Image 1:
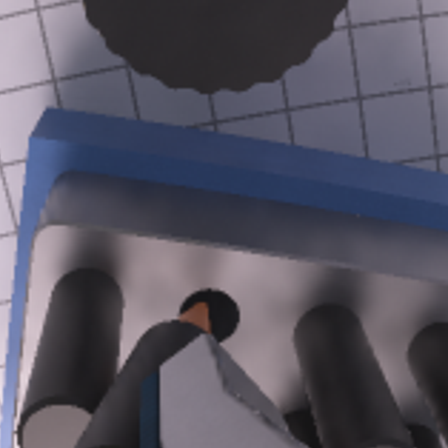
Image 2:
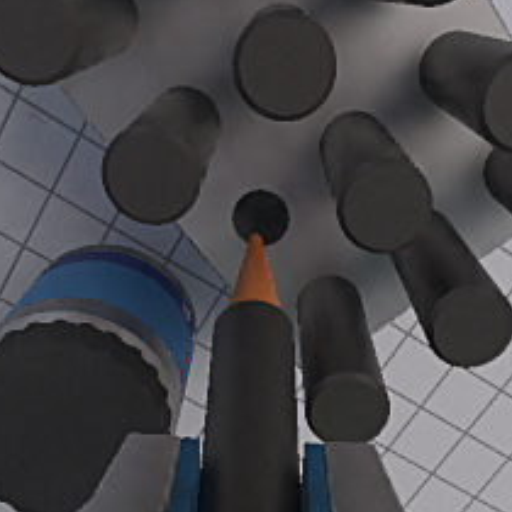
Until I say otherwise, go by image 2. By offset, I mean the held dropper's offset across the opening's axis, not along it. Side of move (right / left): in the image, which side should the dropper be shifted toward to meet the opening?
Right
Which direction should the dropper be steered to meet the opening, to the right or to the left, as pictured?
It should be steered to the right.
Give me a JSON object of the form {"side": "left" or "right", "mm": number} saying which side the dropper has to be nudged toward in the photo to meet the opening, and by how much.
{"side": "right", "mm": 1.1}
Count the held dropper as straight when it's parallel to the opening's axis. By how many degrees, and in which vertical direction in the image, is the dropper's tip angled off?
12.3° up
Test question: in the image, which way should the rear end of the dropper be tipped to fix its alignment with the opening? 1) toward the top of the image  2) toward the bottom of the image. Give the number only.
1
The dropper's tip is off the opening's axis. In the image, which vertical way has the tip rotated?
Up
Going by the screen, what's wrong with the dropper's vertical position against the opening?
It's low
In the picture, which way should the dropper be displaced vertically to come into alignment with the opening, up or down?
Up
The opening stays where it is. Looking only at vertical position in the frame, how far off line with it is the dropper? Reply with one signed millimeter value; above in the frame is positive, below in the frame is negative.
-3.6 mm
